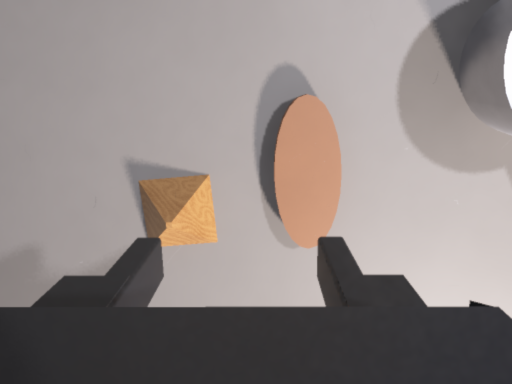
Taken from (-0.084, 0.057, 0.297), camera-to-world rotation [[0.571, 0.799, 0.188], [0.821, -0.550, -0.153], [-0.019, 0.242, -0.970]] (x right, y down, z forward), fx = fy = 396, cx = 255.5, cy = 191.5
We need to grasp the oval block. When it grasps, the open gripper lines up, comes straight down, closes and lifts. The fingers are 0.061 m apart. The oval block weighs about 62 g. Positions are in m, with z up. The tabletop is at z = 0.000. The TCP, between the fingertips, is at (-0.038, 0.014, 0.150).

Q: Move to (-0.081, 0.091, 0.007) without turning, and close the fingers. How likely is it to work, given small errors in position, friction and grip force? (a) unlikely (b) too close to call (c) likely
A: a

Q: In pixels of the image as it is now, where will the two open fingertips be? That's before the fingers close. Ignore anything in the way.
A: (261, 68) and (349, 67)

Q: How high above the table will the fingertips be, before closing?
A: 0.007 m

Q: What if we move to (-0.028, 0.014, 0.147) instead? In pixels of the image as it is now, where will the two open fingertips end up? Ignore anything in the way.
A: (180, 272) and (328, 271)

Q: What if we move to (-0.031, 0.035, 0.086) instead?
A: (229, 199) and (340, 199)

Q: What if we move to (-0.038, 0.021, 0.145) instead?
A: (179, 243) and (328, 242)

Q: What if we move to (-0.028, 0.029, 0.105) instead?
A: (221, 220) and (341, 219)
